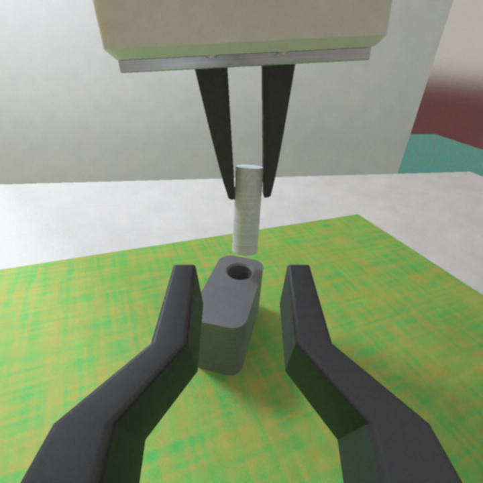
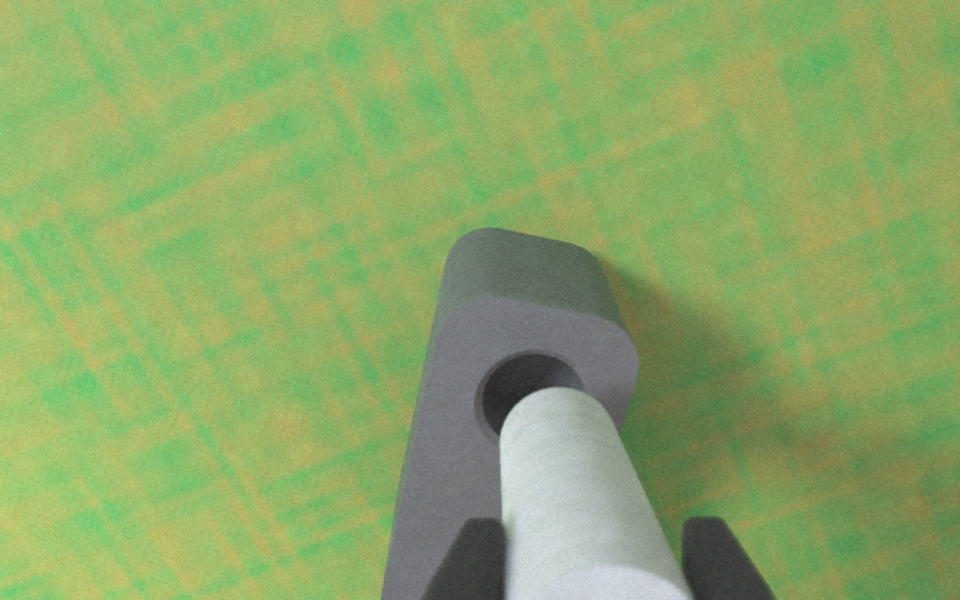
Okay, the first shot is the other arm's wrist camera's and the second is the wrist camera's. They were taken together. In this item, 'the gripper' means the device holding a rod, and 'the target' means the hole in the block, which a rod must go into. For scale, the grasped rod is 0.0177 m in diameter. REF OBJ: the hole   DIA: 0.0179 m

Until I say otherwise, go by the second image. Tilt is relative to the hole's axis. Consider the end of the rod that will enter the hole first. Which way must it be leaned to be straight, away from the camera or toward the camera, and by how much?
Toward the camera, 10.4°
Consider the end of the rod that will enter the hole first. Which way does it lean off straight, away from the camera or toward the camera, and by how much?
Away from the camera, 10.4°
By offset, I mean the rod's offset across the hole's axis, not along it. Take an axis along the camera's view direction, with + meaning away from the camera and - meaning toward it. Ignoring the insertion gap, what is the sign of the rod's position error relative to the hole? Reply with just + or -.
-
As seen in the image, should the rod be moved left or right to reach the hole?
Left
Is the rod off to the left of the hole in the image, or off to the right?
It's off to the right.
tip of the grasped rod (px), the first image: (244, 250)
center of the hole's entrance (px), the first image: (239, 271)
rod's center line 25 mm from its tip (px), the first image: (246, 216)
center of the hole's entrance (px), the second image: (534, 405)
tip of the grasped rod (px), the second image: (558, 443)
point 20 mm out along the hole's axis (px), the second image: (542, 466)
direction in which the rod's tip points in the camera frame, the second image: [0.00, -0.17, 0.99]
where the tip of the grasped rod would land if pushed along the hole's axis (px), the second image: (549, 395)
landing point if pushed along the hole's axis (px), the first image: (243, 269)
